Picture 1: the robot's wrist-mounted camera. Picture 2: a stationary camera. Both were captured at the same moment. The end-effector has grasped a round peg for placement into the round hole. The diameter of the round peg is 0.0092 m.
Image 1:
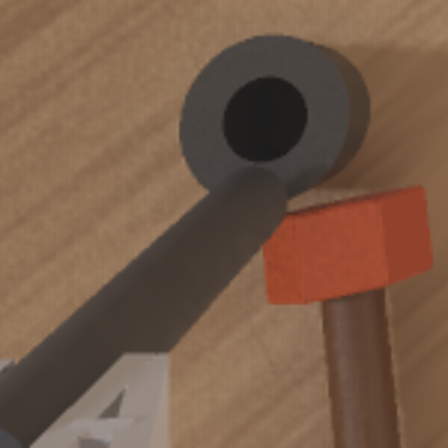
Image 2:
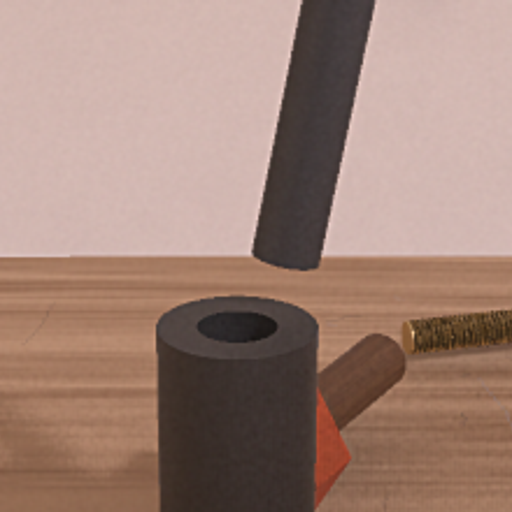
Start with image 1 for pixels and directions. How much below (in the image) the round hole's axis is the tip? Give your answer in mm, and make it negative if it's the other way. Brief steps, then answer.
Tip at [250, 204], round hole at [265, 119]
Gap along the axis ≈ 6.5 mm
Pushed straight in, it lands at [257, 201]
Its miss has a component of 82.7 px toward the bottom of the picture
Scale that way ≈ 8.28 px/mm
Offset = 82.7 / 8.28 = 10.0 mm
=> 10.0

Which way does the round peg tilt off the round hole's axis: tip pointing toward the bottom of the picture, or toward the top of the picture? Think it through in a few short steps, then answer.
Tip at [250, 204]
50 mm back along its center line: [114, 342]
If it were straight, that would be at [175, 238]
The difference has a component of 104.6 px toward the bottom of the picture
At about 11.65 px/mm, that's 104.6 / 11.65 = 9.0 mm
Its tail end leans asin(9.0 / 50) = 10° that way, so its tip points toward the top of the picture
=> up
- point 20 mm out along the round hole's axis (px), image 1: [243, 121]
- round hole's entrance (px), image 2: [237, 326]
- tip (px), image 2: [285, 258]
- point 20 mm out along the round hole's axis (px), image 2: [237, 181]
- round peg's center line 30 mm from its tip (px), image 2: [331, 35]
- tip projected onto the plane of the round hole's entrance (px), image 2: [284, 304]
